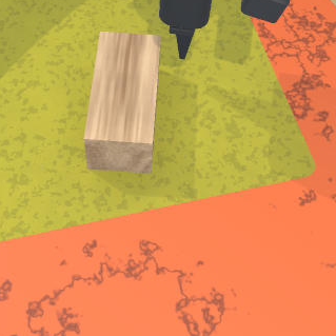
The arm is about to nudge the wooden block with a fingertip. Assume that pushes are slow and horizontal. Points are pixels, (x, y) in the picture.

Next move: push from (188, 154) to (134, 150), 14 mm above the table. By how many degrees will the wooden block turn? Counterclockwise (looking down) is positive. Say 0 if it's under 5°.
-16
